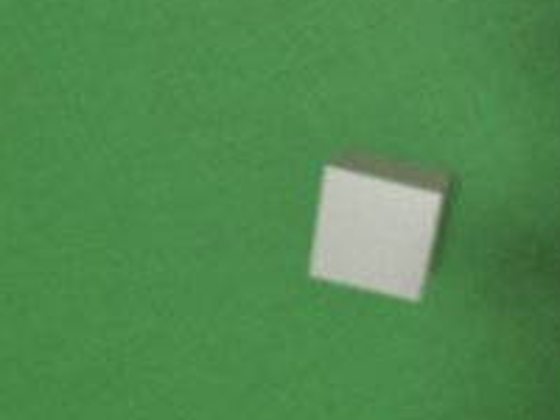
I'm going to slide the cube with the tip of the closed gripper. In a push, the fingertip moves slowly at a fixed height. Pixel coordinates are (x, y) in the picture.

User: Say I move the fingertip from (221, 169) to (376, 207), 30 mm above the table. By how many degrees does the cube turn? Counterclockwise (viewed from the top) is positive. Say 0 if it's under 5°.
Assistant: -27
